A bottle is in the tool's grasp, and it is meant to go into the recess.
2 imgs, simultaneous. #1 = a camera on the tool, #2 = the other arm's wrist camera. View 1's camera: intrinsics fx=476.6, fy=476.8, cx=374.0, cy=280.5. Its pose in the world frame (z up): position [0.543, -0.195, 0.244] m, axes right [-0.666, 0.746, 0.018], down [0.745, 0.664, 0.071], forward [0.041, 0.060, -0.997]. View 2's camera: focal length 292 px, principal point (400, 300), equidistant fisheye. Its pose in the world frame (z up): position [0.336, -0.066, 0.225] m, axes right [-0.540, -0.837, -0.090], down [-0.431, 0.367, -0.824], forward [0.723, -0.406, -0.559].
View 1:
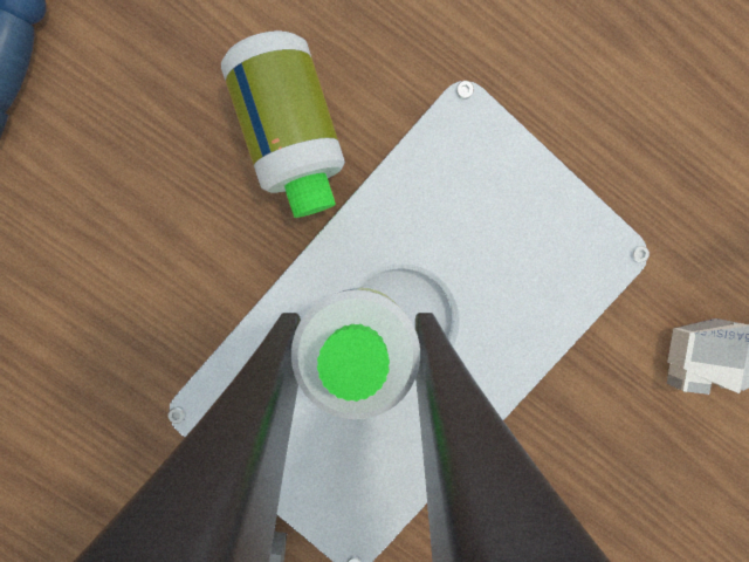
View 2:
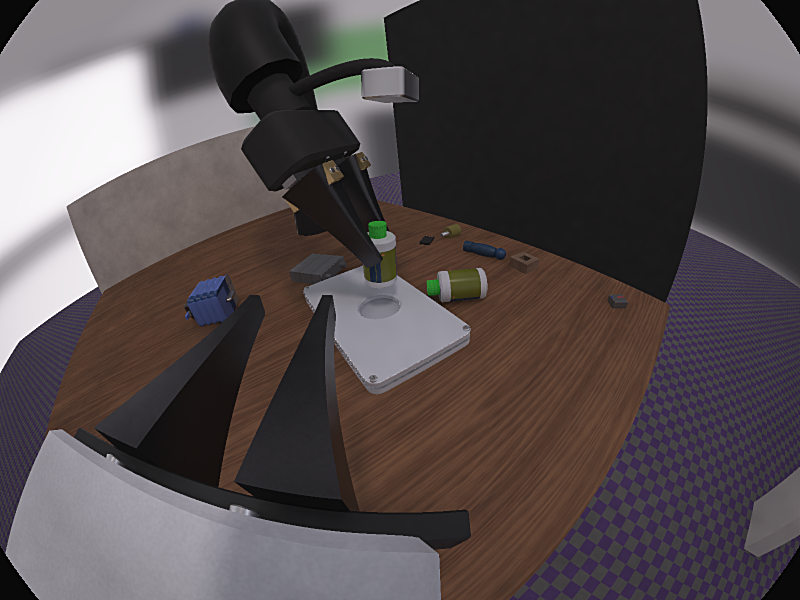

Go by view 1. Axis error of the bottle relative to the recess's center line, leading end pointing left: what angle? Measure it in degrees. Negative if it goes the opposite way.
-1

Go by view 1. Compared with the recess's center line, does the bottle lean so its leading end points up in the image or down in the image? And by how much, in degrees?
Down, 4°

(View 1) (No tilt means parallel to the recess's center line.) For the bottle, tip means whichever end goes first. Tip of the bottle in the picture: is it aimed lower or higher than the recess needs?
lower

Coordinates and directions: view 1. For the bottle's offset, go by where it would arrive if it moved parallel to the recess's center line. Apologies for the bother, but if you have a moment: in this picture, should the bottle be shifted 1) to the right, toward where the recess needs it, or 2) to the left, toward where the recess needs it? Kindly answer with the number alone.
1

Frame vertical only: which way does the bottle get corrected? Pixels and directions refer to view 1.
Toward the top

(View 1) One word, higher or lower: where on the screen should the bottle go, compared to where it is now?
higher

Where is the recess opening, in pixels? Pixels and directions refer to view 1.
(401, 322)

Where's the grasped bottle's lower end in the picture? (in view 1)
(361, 333)

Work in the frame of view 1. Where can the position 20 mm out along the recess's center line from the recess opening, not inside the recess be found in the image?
(405, 331)

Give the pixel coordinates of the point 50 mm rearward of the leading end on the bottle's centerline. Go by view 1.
(355, 357)

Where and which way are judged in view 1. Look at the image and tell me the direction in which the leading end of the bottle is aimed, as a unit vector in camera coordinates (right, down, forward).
[0.00, 0.00, 1.00]

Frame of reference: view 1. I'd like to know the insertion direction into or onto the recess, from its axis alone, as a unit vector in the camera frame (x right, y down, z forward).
[-0.02, -0.07, 1.00]

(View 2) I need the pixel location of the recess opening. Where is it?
(379, 305)

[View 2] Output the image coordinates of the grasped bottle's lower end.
(380, 280)

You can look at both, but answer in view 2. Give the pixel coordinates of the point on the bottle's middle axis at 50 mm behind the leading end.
(377, 234)

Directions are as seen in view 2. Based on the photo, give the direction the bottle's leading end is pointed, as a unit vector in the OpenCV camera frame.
[0.02, 0.83, 0.56]

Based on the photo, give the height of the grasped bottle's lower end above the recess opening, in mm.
19 mm

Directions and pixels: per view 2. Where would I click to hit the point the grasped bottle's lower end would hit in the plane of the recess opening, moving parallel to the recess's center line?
(383, 296)

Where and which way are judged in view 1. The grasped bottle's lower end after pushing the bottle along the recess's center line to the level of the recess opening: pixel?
(361, 324)
